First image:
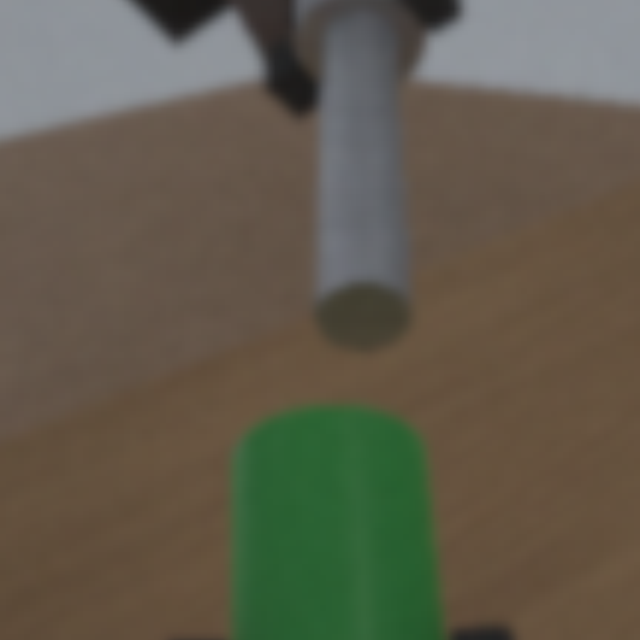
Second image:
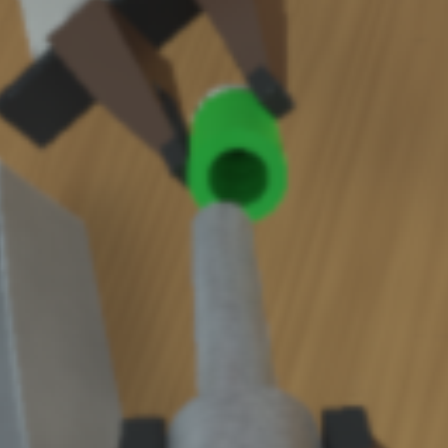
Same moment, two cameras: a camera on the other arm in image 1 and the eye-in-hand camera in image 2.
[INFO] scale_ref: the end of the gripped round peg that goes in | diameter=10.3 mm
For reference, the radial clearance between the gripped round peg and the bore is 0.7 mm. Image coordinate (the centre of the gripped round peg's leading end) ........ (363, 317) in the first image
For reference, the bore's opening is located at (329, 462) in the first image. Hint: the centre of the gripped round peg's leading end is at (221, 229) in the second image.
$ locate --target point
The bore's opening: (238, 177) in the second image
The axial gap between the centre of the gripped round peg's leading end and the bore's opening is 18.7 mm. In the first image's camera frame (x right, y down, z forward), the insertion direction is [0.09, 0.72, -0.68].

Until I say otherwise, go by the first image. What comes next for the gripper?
Swing the gripped round peg's back end 2° to the left and 6° toward the viewer, pivoting on its leading end. Move the gripped round peg 4.3 mm to the left. Then push it straight in.
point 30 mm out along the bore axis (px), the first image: (319, 241)
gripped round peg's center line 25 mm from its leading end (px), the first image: (361, 175)
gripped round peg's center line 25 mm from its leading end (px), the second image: (229, 308)
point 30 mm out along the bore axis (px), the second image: (242, 238)
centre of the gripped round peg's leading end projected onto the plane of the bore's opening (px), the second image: (221, 192)
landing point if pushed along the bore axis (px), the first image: (373, 461)

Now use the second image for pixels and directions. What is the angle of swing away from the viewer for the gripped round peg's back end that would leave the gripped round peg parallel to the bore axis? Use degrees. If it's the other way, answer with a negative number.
-6

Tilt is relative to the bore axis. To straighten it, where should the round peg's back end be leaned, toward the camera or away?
It should be leaned toward the camera.
